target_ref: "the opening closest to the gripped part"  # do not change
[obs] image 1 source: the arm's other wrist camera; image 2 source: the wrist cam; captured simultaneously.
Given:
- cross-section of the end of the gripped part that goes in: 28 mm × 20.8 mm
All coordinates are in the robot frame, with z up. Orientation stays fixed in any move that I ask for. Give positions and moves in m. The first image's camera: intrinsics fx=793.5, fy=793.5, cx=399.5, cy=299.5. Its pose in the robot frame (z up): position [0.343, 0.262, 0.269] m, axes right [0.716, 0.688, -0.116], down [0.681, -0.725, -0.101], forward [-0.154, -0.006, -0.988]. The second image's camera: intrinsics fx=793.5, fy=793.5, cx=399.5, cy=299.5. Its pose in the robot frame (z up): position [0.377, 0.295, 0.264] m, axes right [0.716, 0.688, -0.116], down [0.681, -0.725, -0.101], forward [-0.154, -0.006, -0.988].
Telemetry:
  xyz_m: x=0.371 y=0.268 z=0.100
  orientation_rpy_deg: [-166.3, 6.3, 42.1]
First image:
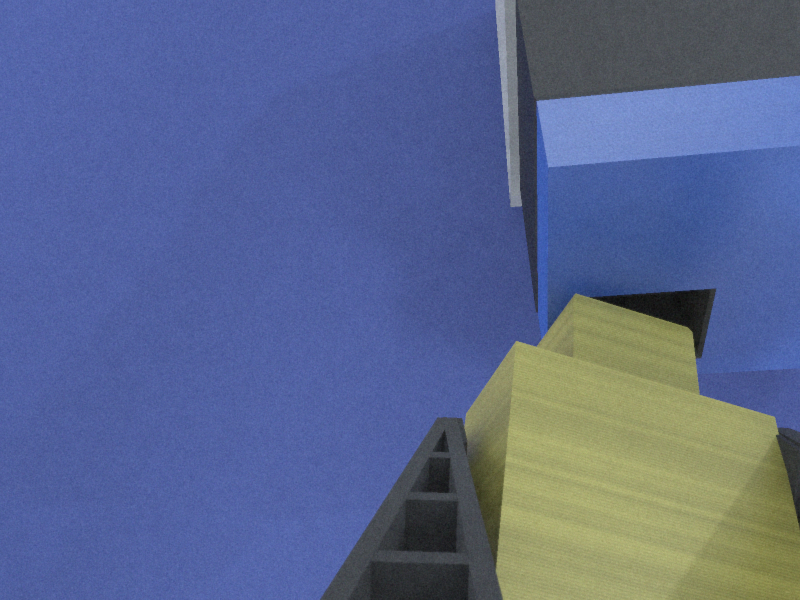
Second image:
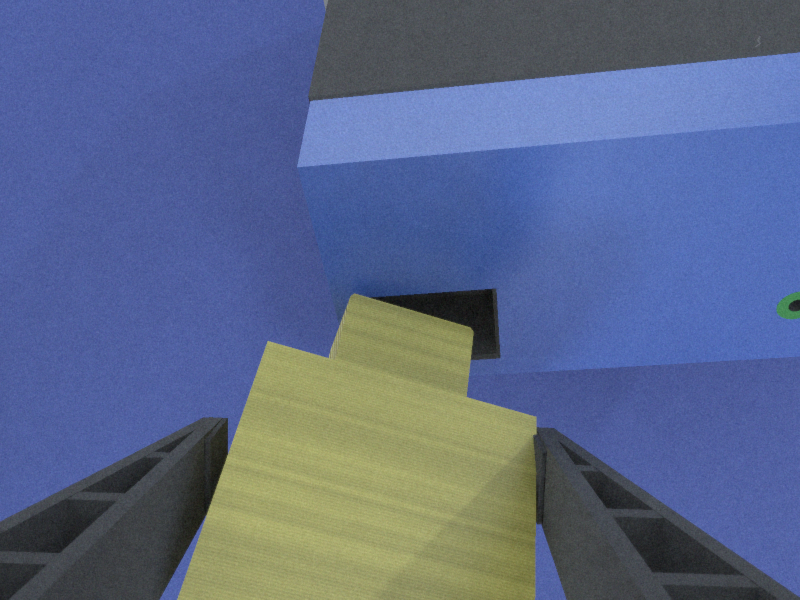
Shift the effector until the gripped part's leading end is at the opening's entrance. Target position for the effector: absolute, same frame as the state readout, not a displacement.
x=0.375 y=0.274 z=0.098
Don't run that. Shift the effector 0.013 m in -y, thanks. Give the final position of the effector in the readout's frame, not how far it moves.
x=0.371 y=0.255 z=0.100
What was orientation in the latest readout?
[-166.3, 6.3, 42.1]
